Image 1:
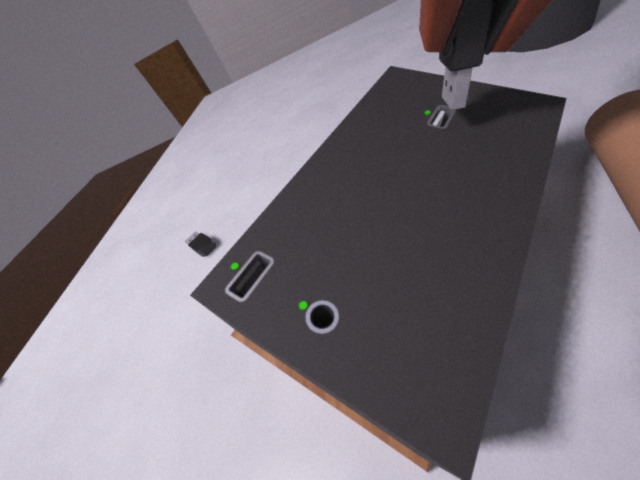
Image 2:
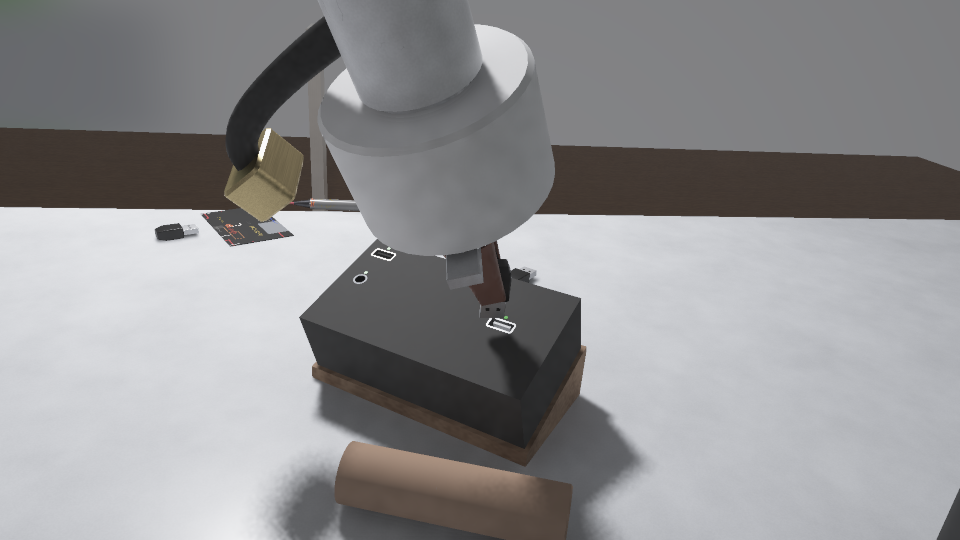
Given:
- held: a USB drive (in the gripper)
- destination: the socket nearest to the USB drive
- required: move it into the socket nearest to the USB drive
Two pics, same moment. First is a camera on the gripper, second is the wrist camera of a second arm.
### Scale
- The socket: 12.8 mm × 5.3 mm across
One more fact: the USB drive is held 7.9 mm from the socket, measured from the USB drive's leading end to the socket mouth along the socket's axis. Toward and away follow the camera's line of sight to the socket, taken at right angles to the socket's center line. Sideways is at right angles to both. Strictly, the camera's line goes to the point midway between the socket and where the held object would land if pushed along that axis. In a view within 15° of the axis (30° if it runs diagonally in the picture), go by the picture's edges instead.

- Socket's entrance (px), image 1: (441, 116)
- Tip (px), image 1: (453, 102)
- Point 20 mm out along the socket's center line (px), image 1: (459, 58)
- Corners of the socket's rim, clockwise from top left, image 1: (440, 106), (454, 109), (443, 127), (429, 124)
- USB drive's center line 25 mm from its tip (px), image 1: (466, 10)
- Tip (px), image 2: (491, 315)
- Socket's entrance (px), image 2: (501, 325)
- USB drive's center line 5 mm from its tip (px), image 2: (492, 307)
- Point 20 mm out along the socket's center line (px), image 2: (497, 296)
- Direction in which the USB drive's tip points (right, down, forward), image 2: [-0.08, 0.82, 0.57]
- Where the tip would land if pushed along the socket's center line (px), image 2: (492, 326)
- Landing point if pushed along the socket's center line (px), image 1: (446, 122)
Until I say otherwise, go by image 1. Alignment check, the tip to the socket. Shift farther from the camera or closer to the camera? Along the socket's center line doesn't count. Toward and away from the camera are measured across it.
Farther
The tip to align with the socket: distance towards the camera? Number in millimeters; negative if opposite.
-3.5
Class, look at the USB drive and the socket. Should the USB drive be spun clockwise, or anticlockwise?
clockwise
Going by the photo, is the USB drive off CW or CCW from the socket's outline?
It's off 31° CCW.
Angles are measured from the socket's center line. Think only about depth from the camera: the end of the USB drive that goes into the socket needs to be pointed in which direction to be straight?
Away from the camera
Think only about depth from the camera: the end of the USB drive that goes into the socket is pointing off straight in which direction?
Toward the camera
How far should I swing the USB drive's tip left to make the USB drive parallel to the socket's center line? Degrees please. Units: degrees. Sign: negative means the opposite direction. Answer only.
+10
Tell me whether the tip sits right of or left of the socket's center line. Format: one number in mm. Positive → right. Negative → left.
+2.2
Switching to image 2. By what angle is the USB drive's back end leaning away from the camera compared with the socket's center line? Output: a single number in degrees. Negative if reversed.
+6
